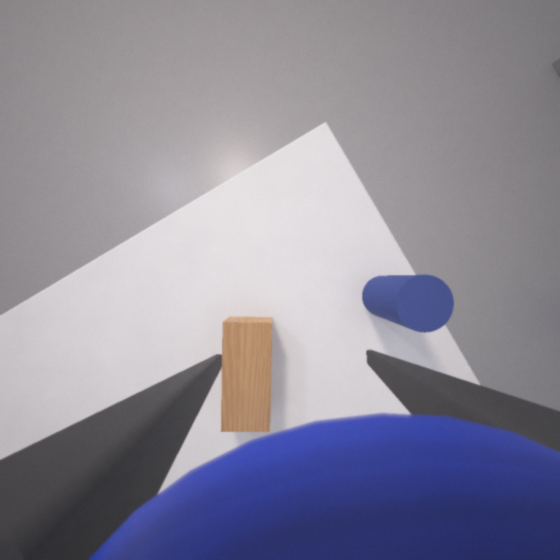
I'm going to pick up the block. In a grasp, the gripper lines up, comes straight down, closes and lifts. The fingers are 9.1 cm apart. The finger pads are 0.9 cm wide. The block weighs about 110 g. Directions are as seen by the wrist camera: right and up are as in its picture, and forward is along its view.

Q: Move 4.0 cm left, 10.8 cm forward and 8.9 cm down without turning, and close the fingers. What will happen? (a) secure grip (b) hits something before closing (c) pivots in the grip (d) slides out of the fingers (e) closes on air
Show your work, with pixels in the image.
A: Open fingertips: (207, 411) and (293, 409)
Their height above the table: 1.5 cm
Way in: clear.
The fingers overlap it by 2.0 cm from their tips.
Width at the pads: 4.7 cm
Once gripped, the pads press on it head-on.
Weight: about 110 g
Center of mass: (248, 370), 4.4 cm horizontally from the middle of where it's gripped
The pads can hold that.
Answer: a

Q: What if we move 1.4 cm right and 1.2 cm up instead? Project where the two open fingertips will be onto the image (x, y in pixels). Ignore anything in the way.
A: (243, 342) and (387, 338)

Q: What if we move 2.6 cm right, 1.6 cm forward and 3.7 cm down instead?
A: (264, 405) and (394, 401)

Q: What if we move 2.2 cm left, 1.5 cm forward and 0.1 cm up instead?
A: (194, 352) and (326, 348)

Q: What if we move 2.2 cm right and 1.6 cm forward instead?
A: (258, 353) and (389, 349)

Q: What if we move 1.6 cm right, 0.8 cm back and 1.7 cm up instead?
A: (244, 335) and (397, 331)

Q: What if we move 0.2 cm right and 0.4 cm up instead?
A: (225, 354) and (369, 350)

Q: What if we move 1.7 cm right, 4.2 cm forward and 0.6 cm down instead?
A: (255, 350) and (369, 347)

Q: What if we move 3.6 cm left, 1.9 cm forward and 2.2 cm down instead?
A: (176, 383) and (305, 379)
